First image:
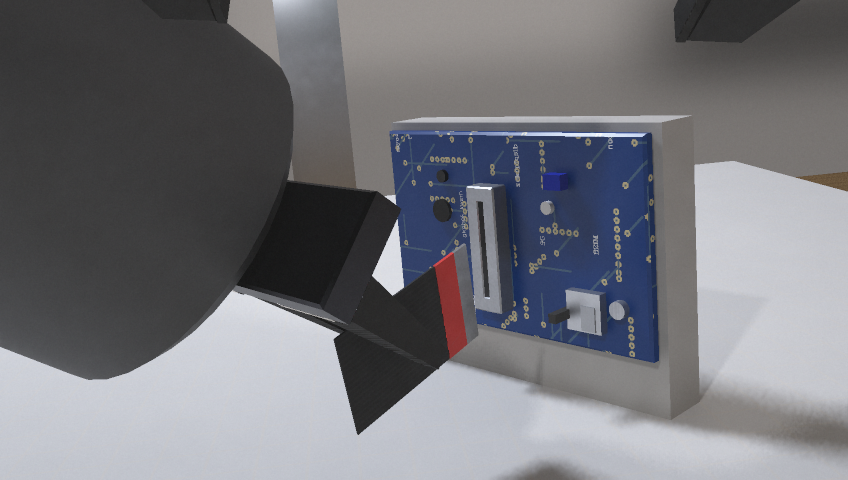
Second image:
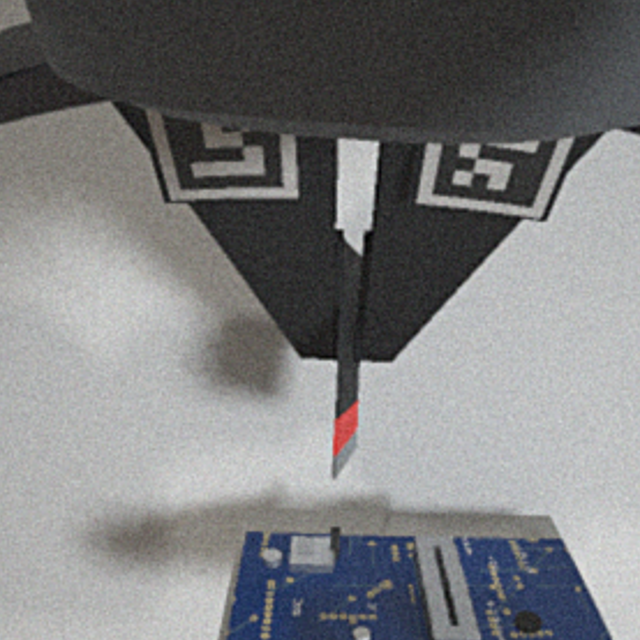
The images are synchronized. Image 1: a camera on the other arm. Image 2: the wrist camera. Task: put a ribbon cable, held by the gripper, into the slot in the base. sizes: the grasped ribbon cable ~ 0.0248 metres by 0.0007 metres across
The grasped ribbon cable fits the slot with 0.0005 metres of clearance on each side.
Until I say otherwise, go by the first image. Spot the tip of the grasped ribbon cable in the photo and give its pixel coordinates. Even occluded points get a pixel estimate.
(471, 290)
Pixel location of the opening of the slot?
(483, 250)
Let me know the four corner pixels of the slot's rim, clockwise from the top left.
(477, 202), (481, 202), (489, 297), (484, 297)
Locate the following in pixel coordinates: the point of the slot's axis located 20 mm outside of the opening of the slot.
(428, 267)
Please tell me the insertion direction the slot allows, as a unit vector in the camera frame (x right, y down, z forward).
[0.72, -0.21, 0.66]
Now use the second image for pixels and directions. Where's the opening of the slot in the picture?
(445, 582)
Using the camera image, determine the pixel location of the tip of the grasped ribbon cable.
(345, 461)
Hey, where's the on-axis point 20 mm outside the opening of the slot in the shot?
(462, 509)
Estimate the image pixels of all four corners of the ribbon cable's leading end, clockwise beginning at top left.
(353, 448), (356, 448), (335, 479), (331, 478)
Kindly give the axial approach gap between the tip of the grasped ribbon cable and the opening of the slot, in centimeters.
2.98 cm
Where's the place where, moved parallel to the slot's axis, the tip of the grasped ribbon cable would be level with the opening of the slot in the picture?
(337, 580)
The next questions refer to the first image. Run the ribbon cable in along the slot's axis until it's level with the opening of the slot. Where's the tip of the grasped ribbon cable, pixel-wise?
(555, 260)
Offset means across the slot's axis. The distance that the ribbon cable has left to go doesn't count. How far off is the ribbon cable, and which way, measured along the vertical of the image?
8.3 mm toward the bottom
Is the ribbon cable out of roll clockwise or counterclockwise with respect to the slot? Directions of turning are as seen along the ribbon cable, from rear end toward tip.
clockwise
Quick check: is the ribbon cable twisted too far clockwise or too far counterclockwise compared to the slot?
clockwise
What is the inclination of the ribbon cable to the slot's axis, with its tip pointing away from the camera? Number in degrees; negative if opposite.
-6
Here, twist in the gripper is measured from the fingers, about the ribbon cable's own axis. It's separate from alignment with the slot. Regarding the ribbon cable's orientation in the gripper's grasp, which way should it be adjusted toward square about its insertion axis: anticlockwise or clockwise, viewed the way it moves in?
Anticlockwise
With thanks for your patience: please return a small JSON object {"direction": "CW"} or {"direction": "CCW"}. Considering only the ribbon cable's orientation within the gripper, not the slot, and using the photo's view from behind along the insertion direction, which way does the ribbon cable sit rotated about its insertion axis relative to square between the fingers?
{"direction": "CW"}
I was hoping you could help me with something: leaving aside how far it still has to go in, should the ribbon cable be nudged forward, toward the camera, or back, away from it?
back
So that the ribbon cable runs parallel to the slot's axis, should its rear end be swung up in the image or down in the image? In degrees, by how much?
up, 15°
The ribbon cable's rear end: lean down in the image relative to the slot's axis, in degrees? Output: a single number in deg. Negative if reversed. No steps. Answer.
15
